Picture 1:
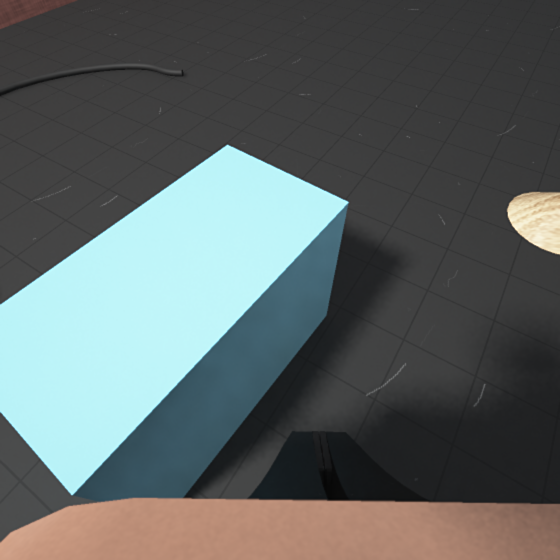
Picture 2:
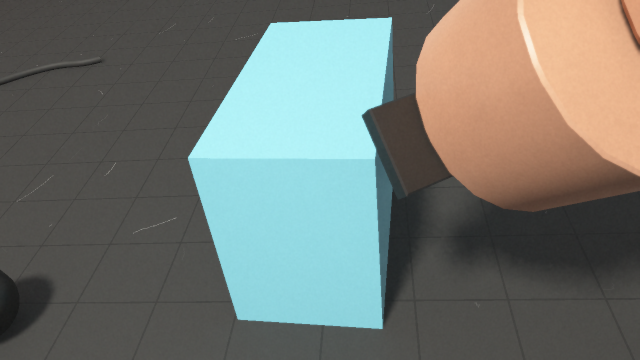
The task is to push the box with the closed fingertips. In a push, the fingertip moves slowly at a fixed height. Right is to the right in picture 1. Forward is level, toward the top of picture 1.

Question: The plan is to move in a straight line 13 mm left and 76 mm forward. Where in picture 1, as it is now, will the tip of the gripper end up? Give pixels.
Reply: [274, 240]

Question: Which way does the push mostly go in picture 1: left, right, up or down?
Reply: up

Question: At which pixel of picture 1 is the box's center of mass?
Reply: [198, 325]

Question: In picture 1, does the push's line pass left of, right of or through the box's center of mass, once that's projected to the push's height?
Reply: Right of it

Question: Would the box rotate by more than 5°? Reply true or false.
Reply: true
